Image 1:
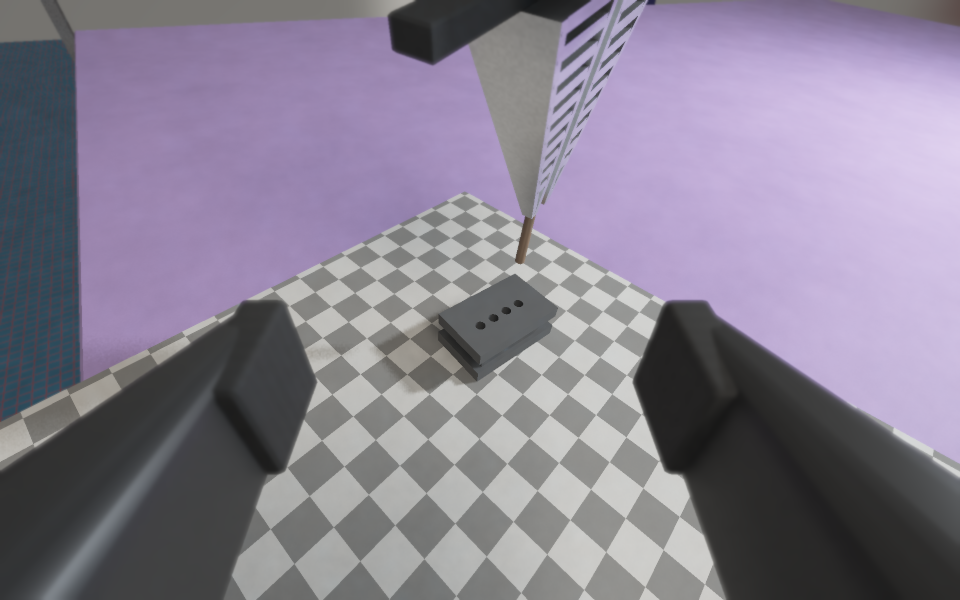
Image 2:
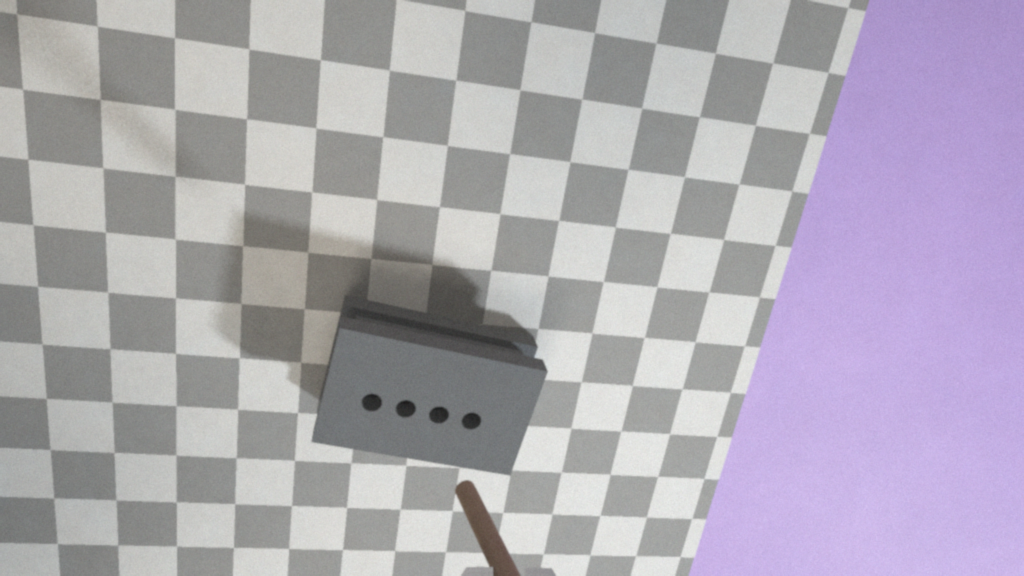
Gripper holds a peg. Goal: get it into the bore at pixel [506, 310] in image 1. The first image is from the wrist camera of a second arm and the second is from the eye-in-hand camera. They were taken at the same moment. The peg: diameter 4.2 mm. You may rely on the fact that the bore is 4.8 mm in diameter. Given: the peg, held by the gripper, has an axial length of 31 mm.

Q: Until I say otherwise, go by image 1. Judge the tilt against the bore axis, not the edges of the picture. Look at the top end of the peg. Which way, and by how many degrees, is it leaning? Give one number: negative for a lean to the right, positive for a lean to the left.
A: -2°
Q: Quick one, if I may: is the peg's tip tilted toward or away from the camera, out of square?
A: Toward
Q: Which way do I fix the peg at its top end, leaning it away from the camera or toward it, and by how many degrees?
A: Toward the camera, 11°
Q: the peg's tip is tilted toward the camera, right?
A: yes
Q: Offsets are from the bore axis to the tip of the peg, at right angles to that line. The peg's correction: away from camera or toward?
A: Toward the camera.
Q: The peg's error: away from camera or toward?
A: Away from the camera.
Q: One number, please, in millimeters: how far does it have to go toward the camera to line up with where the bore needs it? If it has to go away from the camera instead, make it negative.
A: +3.1 mm
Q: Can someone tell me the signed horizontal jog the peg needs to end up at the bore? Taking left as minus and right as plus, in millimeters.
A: -1.6 mm
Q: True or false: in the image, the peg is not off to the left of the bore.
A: True
